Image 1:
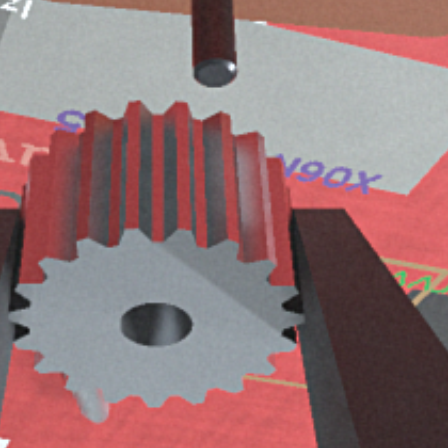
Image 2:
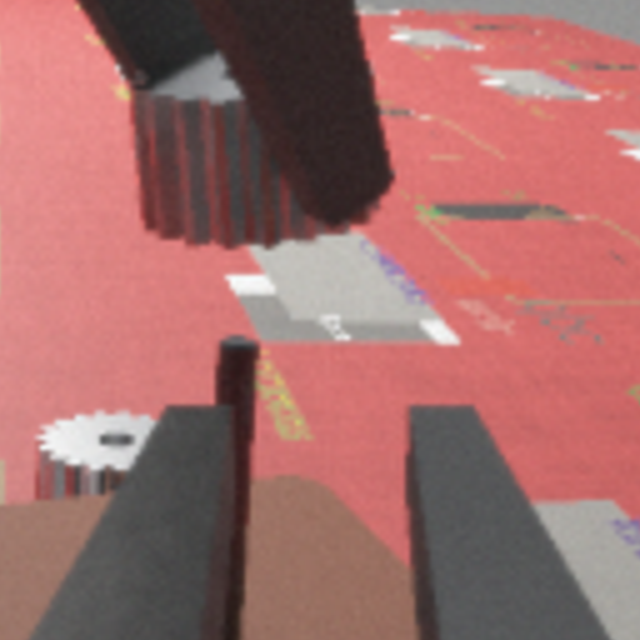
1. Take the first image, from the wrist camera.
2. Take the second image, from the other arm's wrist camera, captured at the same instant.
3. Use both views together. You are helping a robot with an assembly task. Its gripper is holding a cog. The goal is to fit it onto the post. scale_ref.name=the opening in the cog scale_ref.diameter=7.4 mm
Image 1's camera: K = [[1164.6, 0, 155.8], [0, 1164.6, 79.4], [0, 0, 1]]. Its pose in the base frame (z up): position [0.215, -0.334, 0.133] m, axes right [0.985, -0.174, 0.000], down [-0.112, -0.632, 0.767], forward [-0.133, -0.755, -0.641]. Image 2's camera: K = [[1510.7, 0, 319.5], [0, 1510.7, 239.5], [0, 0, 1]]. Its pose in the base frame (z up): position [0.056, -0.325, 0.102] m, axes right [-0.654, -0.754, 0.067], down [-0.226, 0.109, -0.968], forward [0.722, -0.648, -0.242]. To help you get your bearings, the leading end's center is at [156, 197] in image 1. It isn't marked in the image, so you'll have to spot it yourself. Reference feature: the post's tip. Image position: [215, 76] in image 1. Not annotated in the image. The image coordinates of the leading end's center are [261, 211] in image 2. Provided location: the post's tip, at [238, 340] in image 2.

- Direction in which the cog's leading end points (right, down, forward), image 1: [0.00, -0.67, 0.74]
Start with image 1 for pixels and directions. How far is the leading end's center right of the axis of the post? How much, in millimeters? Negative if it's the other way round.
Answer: -7.2
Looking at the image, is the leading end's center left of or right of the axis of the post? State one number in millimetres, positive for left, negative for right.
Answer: 7.2
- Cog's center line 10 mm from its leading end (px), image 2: [255, 132]
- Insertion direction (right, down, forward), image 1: [0.00, -0.77, 0.64]
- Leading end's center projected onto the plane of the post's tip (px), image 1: [156, 66]
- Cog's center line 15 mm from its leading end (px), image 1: [156, 306]
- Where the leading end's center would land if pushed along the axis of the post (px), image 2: [252, 359]
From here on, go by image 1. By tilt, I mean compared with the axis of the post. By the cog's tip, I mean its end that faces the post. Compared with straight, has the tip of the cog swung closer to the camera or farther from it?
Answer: farther
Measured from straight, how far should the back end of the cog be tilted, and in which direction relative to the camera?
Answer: 8°, away from the camera
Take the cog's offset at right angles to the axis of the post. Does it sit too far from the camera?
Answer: No.
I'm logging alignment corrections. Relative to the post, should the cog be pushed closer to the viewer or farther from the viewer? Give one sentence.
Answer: It should be pushed farther from the viewer.
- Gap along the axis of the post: 19.2 mm
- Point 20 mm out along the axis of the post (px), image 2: [247, 191]
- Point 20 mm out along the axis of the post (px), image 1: [221, 212]
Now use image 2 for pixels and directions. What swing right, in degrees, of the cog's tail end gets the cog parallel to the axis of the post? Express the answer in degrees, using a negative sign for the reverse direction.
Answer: 7
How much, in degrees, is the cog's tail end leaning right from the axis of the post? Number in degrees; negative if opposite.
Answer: -7
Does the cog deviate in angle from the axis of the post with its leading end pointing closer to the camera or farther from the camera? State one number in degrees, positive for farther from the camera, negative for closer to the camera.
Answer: 4
